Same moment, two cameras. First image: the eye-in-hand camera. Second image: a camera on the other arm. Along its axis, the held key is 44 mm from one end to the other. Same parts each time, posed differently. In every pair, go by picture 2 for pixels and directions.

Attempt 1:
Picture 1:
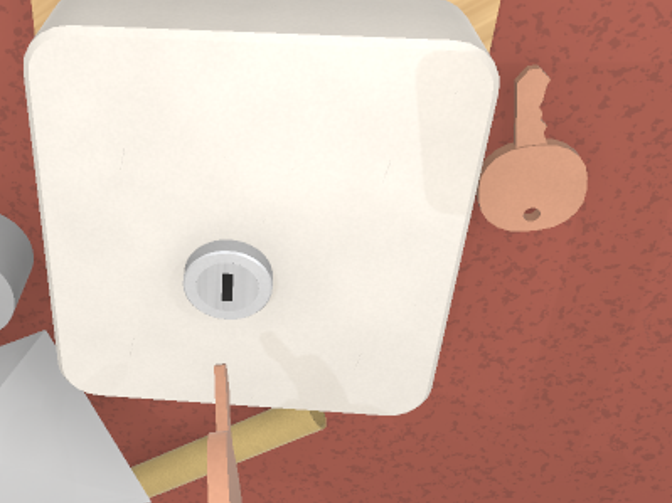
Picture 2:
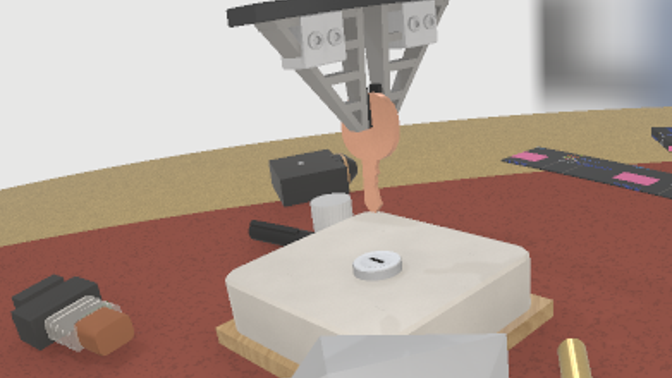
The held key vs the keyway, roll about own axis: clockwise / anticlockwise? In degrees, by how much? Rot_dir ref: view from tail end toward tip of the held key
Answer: 9° anticlockwise
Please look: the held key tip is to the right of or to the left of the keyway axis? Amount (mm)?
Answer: 1.5 mm right
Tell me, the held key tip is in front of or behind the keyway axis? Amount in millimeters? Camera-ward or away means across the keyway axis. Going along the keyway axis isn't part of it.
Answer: 1.7 mm in front
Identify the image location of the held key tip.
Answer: (374, 211)
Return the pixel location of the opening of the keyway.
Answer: (376, 260)
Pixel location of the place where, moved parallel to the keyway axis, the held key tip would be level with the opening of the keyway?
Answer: (380, 261)

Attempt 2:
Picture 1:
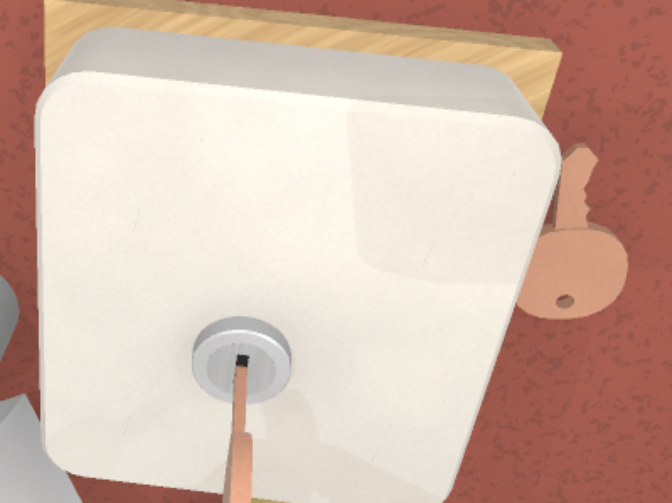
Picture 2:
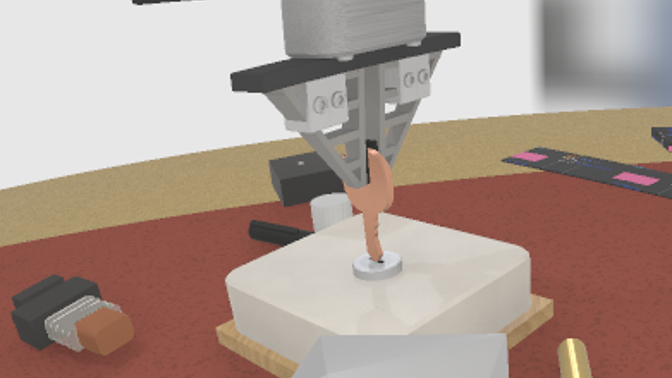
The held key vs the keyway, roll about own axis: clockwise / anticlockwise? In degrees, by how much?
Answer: 0°
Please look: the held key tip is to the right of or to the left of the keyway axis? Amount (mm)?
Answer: 0.1 mm left
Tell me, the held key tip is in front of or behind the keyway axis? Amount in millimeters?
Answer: 0.1 mm in front
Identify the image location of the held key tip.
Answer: (376, 260)
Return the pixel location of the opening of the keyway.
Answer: (376, 260)
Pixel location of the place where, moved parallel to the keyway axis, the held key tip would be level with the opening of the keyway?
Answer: (376, 260)

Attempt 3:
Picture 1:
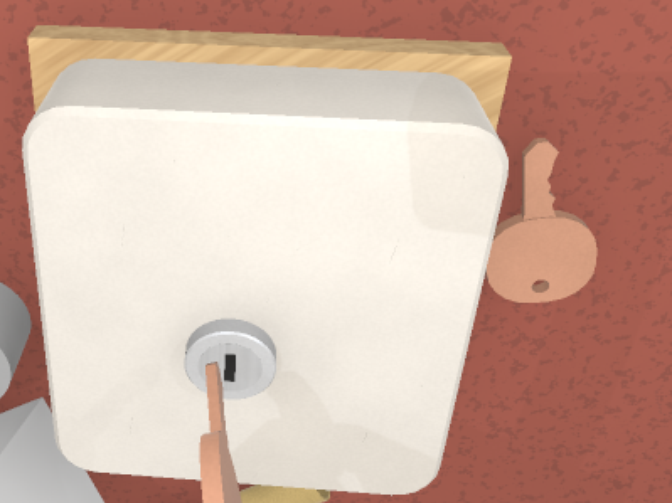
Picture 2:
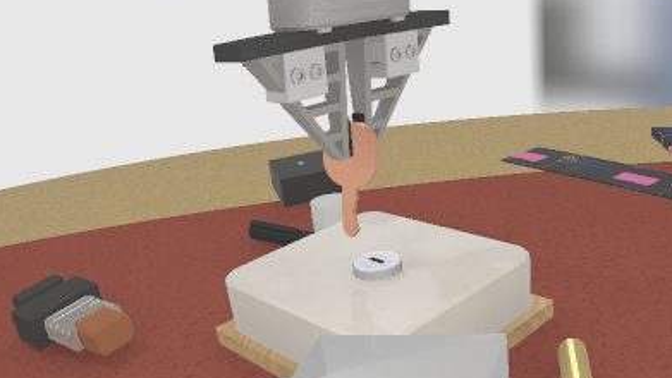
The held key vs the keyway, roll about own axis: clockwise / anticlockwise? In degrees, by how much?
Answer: 13° anticlockwise
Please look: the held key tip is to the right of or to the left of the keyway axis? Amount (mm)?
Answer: 8.3 mm left
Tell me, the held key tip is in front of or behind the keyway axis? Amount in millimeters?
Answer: 5.2 mm behind
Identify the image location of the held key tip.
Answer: (352, 236)
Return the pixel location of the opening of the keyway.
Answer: (376, 260)
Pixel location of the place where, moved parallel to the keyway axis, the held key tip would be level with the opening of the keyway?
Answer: (355, 258)

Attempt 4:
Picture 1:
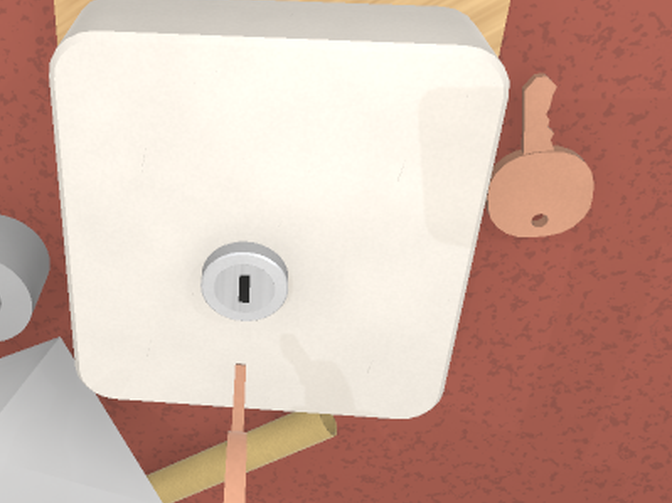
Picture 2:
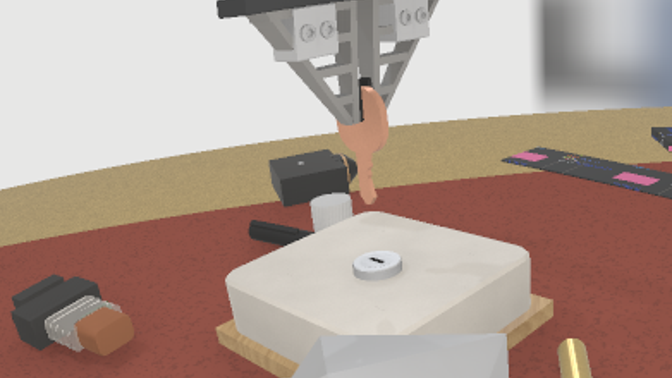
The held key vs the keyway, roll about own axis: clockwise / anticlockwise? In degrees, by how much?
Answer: 0°
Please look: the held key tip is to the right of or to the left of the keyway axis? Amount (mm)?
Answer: 0.0 mm
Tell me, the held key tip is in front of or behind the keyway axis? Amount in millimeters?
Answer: 0.0 mm
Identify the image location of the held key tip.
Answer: (370, 203)
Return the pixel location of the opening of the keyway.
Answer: (376, 260)
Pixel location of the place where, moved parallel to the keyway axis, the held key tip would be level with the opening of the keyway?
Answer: (376, 260)

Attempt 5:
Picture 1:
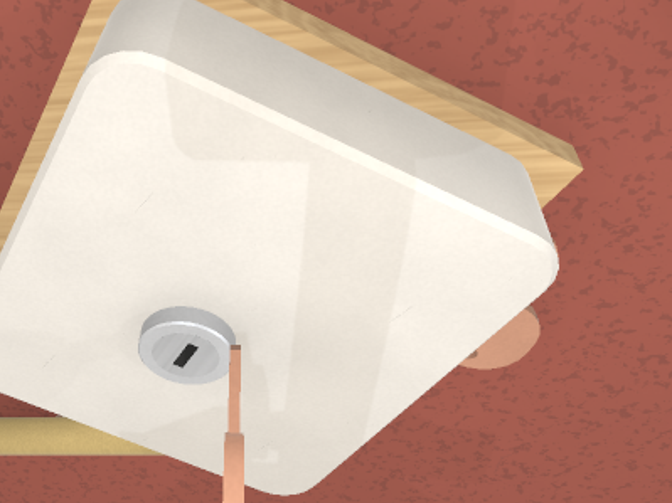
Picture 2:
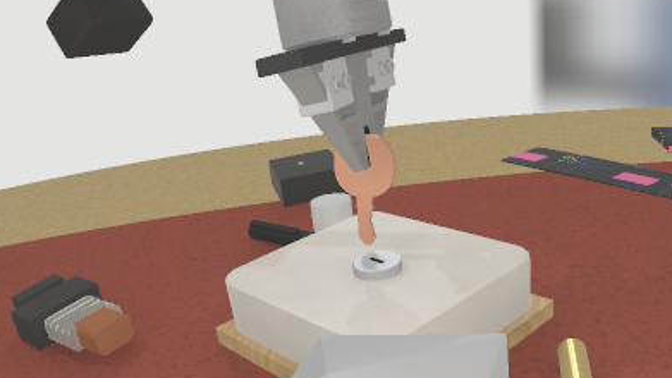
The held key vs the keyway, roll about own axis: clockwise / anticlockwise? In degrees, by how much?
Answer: 26° anticlockwise
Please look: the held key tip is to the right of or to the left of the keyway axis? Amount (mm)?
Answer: 2.3 mm left
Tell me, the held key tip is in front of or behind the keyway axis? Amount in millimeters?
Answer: 11.7 mm behind
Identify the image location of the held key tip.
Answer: (368, 243)
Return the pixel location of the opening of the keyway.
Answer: (376, 260)
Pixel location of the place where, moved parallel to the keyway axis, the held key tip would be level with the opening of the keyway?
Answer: (369, 249)
